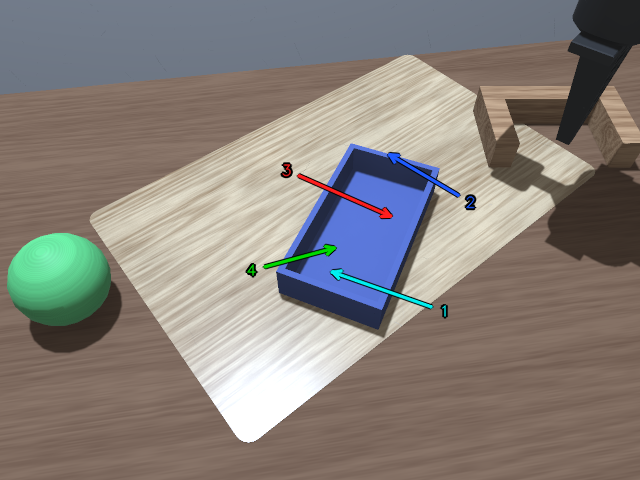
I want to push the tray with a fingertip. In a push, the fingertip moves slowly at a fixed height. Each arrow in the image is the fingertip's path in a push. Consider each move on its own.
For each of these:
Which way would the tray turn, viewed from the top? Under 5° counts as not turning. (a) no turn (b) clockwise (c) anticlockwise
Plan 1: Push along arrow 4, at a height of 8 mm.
c
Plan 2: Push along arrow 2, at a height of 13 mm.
c
